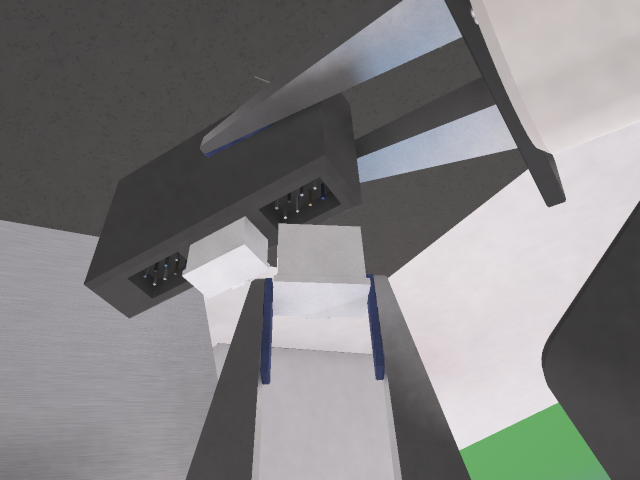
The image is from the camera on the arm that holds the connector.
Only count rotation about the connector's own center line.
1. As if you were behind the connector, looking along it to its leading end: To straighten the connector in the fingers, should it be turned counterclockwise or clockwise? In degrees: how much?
counterclockwise, 6°
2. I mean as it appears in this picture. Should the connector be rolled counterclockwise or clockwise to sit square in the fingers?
counterclockwise
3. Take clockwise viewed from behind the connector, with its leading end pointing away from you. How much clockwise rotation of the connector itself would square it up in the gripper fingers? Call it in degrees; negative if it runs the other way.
-6
